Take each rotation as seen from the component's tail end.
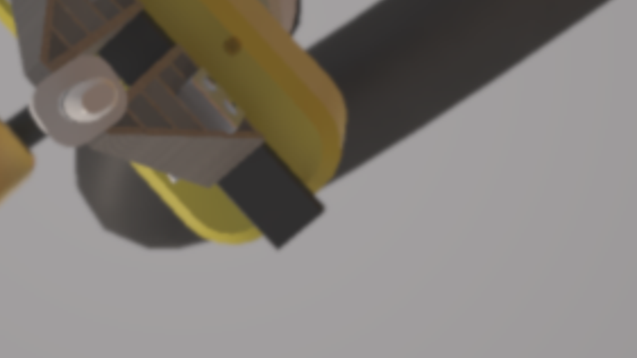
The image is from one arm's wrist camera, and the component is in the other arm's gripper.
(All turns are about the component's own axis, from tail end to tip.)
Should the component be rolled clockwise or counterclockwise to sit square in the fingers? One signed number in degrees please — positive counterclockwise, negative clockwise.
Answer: -8.1
